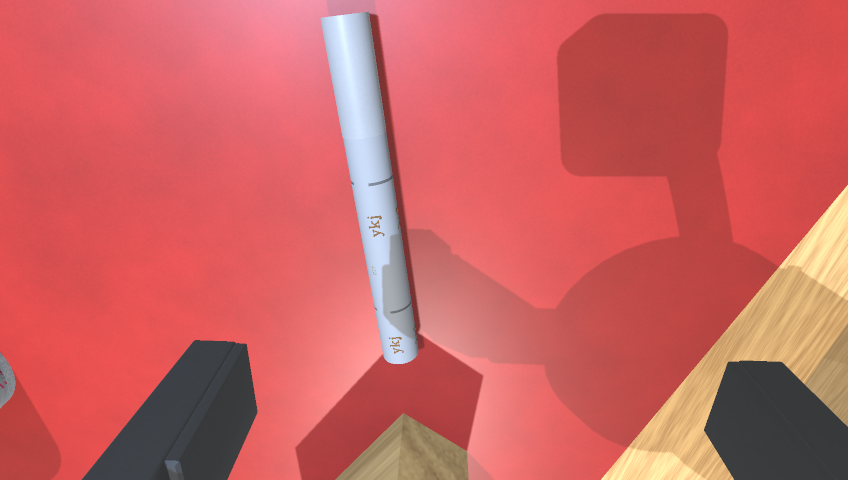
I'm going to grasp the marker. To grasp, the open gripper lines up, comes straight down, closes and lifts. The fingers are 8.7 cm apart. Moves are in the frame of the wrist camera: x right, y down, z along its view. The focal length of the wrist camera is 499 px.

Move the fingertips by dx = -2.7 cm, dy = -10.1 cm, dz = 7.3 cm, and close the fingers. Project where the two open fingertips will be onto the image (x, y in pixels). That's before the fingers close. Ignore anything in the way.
(246, 19) and (505, 26)

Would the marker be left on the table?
No.

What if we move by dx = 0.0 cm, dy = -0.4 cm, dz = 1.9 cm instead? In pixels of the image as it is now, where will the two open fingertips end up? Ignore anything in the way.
(282, 337) and (664, 351)

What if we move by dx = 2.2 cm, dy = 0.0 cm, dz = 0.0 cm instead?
(367, 377) and (828, 395)

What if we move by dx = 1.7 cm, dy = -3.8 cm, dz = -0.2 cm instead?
(337, 179) and (812, 193)

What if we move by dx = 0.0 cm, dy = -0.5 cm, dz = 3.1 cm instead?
(295, 325) and (642, 337)
